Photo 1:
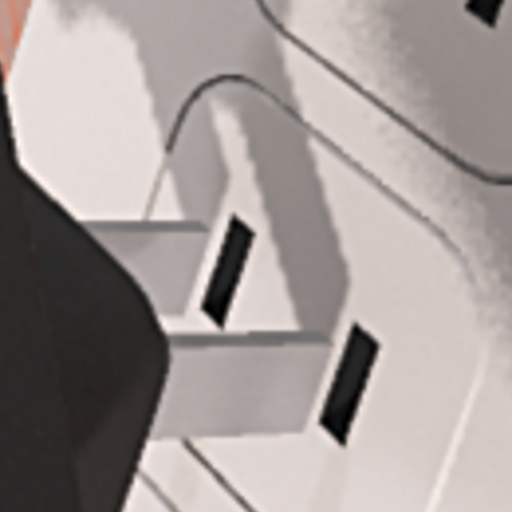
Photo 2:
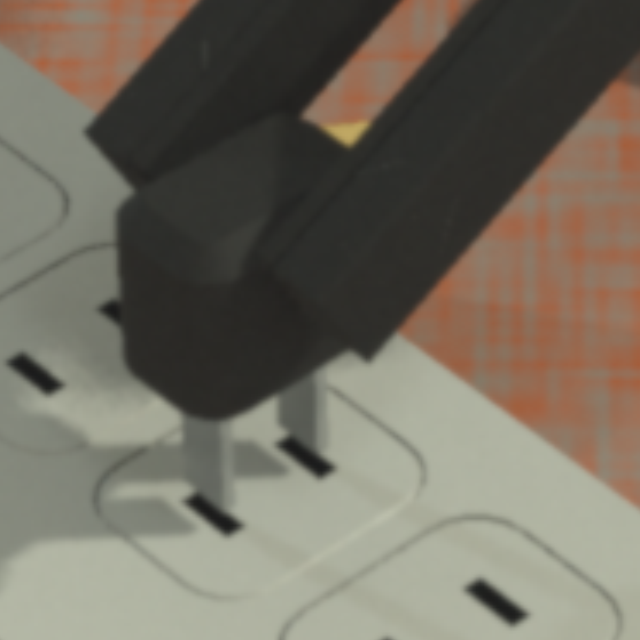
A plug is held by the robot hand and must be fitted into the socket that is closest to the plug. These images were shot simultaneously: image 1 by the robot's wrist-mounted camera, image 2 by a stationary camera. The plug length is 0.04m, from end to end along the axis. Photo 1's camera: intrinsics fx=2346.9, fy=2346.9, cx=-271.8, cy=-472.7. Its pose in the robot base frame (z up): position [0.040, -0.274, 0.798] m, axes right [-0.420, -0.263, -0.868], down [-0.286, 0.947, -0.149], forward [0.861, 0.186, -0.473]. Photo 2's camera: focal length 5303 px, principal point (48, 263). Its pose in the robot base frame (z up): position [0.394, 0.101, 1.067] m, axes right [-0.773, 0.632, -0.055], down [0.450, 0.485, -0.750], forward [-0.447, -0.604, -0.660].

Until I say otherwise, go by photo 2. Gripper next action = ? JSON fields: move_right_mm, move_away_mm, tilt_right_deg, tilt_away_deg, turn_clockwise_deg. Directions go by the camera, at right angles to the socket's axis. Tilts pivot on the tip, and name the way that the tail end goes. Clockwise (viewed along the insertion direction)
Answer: {"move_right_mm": 0.2, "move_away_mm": 0.1, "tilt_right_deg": 0, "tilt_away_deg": 0, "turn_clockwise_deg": 0}
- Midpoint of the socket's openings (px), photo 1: (286, 325)
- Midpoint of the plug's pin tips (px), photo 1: (253, 322)
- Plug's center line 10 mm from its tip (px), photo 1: (132, 325)
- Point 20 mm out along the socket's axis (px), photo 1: (39, 329)
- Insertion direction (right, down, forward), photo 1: [0.87, 0.15, 0.47]
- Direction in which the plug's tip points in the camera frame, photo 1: [0.87, 0.15, 0.47]
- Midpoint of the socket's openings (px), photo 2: (259, 485)
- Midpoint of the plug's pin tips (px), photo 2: (256, 467)
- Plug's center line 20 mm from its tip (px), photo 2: (251, 324)
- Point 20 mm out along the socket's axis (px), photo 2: (254, 342)
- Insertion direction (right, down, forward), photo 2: [0.05, 0.75, 0.66]
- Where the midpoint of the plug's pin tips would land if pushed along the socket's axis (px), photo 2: (257, 485)
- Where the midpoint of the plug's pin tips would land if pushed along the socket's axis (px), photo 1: (284, 322)
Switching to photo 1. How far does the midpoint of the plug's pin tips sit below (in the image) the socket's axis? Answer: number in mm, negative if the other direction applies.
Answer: -0.2
